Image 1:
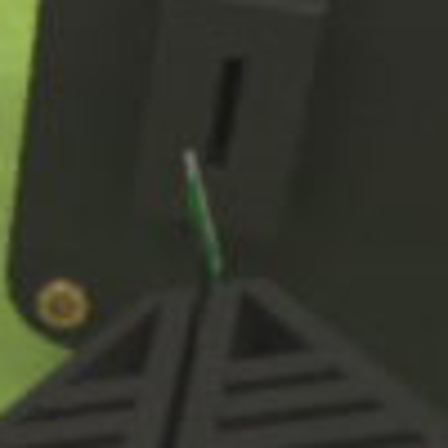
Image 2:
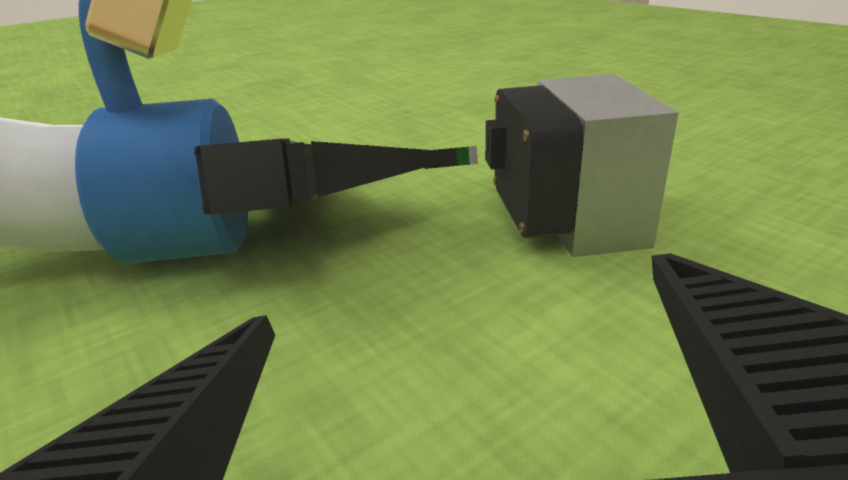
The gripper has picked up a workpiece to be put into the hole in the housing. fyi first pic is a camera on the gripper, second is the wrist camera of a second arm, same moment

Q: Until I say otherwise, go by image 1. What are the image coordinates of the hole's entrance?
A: [225, 116]
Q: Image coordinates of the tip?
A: [202, 200]
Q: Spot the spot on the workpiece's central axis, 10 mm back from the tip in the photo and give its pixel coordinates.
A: [206, 269]
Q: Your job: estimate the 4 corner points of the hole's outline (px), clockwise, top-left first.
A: [225, 59], [245, 62], [225, 171], [205, 168]
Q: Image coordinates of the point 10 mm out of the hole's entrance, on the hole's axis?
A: [217, 181]
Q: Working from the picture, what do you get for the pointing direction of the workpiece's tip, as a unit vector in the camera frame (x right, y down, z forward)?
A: [0.00, -0.45, 0.89]
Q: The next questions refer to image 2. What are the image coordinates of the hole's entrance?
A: [487, 145]
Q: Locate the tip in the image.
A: [477, 154]
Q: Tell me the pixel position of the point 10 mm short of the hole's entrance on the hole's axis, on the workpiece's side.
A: [467, 147]
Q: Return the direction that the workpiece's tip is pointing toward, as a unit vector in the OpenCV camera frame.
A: [0.98, -0.12, 0.18]
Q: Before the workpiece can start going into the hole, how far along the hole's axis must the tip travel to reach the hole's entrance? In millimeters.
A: 5 mm
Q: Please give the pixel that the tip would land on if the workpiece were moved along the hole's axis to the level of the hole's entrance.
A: [487, 153]
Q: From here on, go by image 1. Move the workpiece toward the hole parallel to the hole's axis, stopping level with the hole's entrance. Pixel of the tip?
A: [206, 167]
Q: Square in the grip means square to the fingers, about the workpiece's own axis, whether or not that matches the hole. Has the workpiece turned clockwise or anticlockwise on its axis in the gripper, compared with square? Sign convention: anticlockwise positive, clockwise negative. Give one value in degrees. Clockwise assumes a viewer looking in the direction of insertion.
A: 0
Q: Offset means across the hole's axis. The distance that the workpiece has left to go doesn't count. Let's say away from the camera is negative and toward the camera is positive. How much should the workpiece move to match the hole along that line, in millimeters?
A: +5 mm
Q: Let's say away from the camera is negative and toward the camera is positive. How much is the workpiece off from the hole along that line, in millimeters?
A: -5 mm
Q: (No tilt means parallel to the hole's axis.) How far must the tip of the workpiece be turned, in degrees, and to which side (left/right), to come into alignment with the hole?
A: 5 degrees, right
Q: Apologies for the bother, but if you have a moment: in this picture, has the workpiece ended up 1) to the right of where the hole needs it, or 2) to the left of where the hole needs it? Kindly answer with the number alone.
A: 2
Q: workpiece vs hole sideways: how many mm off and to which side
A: 1 mm, left
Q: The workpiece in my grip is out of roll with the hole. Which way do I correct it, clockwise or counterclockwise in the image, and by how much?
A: Clockwise, by 22°.
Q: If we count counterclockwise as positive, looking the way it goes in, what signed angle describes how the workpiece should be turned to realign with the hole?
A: -22°
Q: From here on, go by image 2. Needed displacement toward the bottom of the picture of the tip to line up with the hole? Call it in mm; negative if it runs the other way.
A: -4
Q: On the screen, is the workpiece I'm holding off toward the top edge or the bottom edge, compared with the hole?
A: bottom
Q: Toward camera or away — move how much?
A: 2 mm toward the camera.
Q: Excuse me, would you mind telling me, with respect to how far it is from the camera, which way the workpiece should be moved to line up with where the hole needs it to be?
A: Nearer the camera
